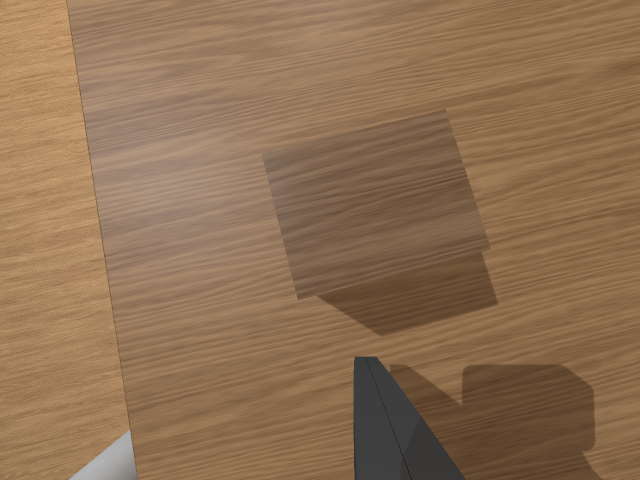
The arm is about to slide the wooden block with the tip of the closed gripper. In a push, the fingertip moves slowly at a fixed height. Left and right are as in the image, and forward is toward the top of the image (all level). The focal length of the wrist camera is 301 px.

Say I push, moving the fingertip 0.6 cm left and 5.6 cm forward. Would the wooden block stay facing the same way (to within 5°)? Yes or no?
No

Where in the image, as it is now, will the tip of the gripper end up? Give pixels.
(350, 240)

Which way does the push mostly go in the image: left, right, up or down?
up

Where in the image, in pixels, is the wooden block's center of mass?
(359, 220)

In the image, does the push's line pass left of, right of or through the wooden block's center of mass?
Left of it

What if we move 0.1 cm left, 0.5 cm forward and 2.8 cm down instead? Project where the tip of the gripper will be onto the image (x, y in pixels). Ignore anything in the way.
(355, 337)
